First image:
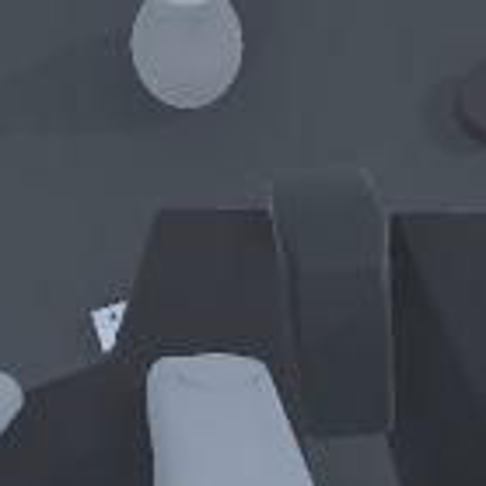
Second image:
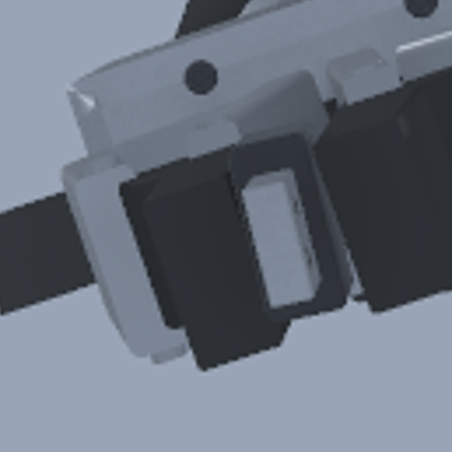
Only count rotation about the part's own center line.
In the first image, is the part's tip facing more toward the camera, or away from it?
away
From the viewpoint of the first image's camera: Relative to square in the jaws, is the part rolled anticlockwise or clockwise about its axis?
anticlockwise
